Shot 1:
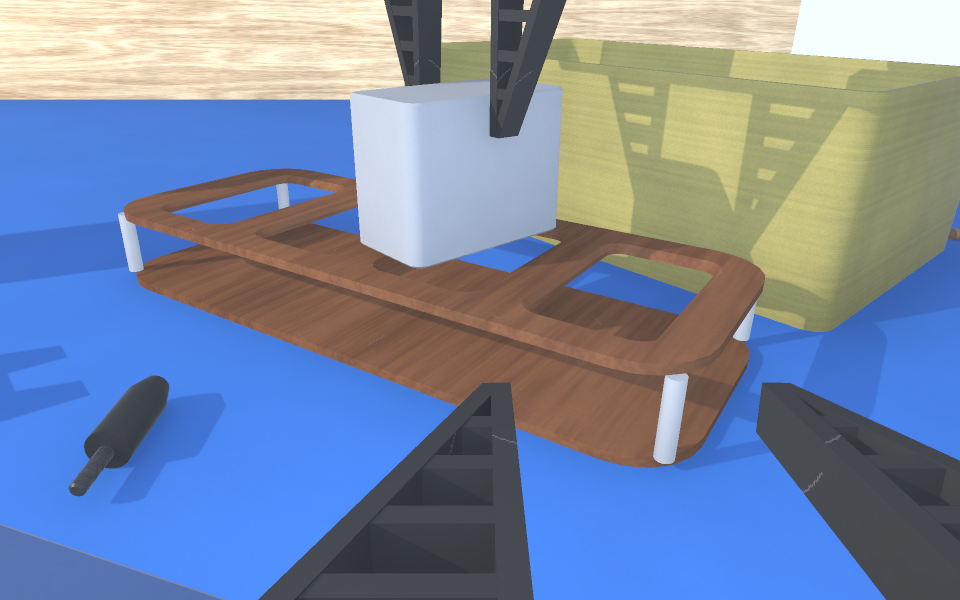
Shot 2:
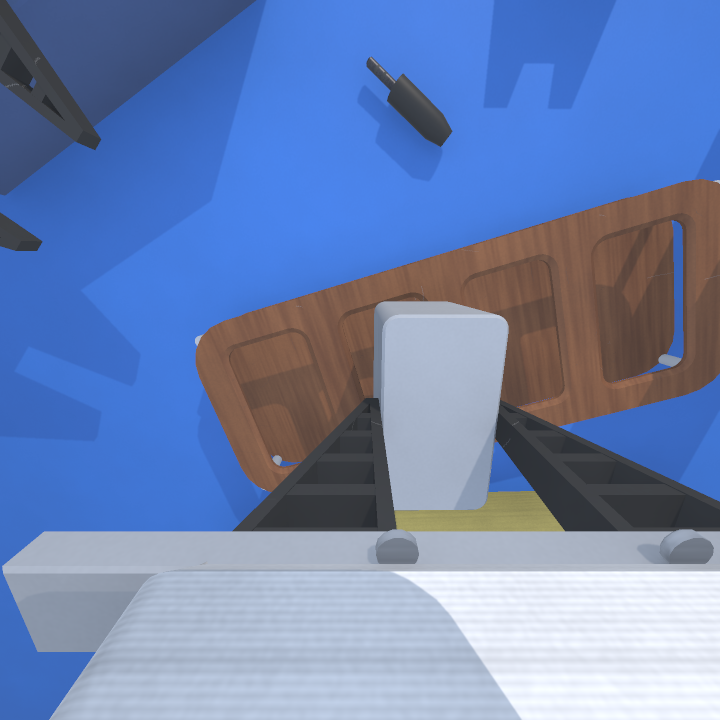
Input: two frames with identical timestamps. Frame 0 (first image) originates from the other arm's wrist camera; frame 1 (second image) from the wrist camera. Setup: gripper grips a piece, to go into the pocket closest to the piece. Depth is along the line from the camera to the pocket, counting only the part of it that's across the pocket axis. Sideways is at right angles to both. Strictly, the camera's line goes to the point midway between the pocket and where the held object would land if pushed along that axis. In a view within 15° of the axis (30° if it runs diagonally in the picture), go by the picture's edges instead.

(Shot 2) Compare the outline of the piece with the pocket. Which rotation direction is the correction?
Counterclockwise
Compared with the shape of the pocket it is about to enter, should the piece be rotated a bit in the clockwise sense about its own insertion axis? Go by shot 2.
No
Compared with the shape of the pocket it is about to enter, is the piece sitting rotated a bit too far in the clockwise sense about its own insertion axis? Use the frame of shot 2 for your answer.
Yes
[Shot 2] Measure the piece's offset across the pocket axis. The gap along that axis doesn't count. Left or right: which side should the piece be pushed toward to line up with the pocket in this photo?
left
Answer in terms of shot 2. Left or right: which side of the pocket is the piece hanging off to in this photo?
right
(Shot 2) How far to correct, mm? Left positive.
5.5 mm
